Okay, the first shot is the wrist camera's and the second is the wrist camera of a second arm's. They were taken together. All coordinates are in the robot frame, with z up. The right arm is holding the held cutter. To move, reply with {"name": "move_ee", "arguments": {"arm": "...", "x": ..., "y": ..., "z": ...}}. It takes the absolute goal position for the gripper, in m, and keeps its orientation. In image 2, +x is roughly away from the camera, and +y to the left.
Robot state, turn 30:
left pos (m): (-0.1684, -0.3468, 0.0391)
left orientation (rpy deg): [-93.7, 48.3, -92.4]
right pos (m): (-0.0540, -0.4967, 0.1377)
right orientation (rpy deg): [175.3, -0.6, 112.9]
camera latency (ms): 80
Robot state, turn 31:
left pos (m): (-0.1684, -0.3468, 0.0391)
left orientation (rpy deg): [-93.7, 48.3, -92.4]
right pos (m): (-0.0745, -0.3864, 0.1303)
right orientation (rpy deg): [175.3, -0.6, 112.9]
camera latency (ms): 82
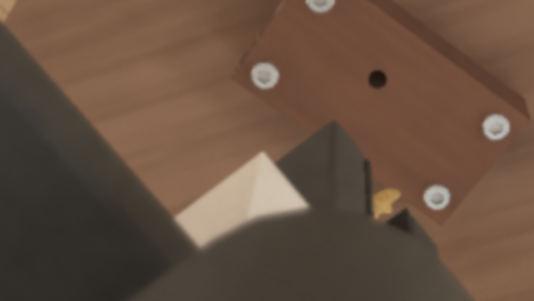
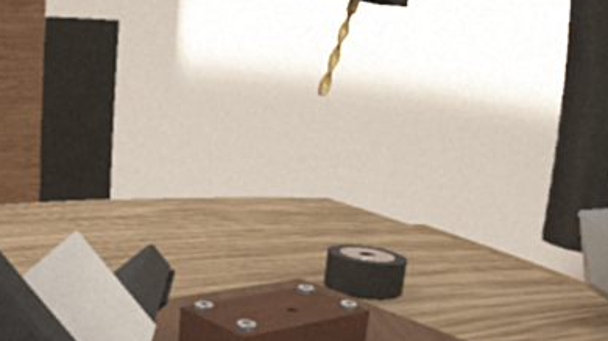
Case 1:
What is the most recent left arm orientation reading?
[-93.7, 48.3, -92.4]
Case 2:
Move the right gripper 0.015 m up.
{"name": "move_ee", "arguments": {"arm": "right", "x": -0.0745, "y": -0.3864, "z": 0.1453}}
